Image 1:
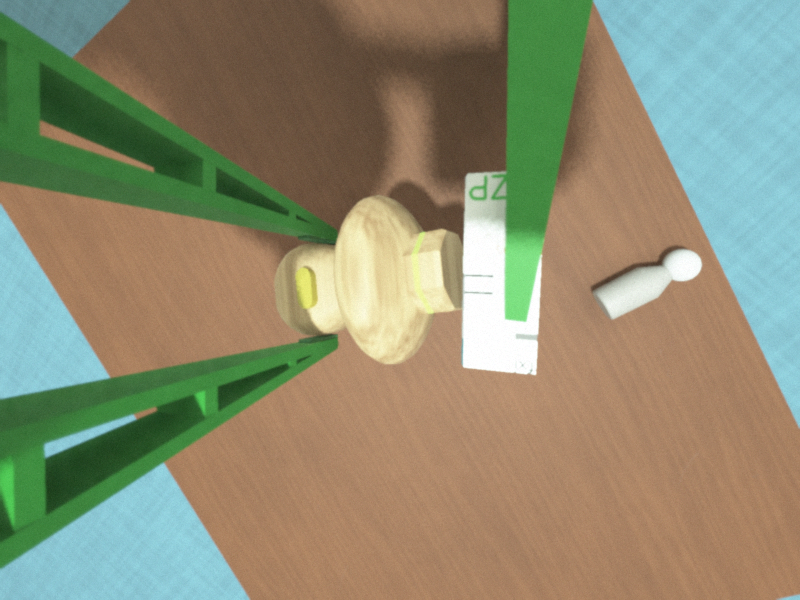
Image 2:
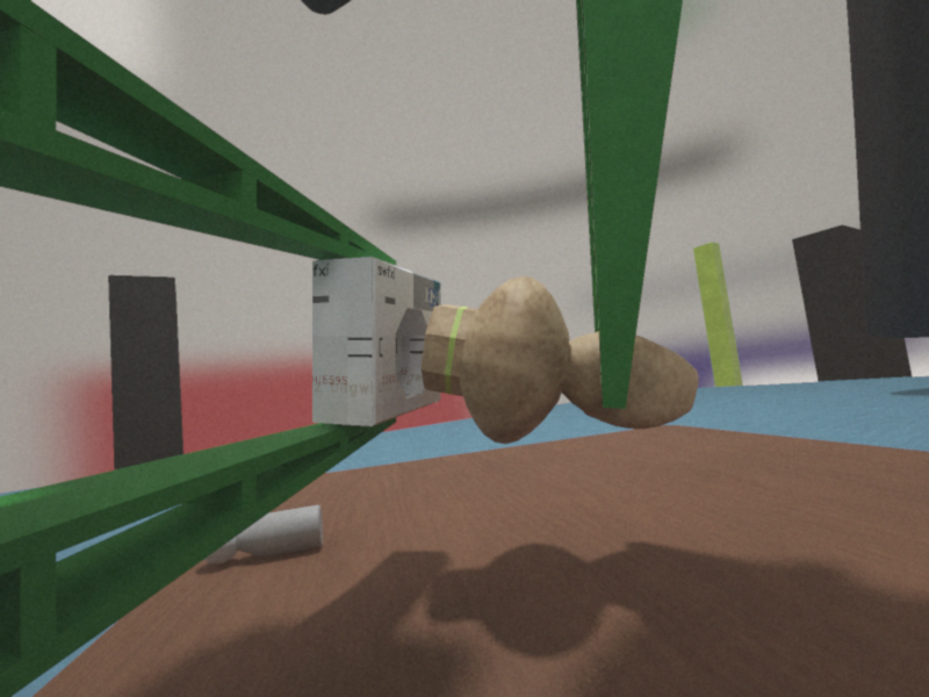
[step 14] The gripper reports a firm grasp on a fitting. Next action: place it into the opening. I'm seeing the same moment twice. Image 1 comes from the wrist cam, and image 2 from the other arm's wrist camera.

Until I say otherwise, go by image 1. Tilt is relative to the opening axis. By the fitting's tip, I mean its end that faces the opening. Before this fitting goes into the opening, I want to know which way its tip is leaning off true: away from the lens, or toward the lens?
Toward the lens
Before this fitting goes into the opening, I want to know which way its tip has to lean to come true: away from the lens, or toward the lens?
Away from the lens
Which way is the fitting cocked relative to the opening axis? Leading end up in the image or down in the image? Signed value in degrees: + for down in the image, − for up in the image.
-9
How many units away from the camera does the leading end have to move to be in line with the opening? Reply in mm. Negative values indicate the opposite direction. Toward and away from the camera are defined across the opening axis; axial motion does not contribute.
1.9
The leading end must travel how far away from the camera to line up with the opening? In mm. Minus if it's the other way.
1.9
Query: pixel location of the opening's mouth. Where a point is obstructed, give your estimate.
(476, 269)
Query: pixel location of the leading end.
(456, 270)
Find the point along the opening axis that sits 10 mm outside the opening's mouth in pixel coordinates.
(440, 269)
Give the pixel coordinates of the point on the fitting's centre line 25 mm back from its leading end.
(379, 281)
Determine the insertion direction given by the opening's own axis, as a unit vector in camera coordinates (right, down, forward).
[0.95, 0.04, -0.32]
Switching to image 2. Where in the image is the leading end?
(432, 345)
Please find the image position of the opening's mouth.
(414, 352)
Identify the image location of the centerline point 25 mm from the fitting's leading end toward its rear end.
(527, 361)
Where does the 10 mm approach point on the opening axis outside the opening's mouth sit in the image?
(450, 352)
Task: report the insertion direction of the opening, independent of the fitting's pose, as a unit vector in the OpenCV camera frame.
[-0.96, 0.00, 0.30]
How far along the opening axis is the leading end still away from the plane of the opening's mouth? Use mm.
5.1 mm
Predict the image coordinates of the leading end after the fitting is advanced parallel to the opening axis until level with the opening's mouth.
(414, 345)
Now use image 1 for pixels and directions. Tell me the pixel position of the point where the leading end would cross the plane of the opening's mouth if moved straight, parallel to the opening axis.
(475, 270)
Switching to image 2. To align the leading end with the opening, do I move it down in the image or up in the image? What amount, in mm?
1.9 mm down
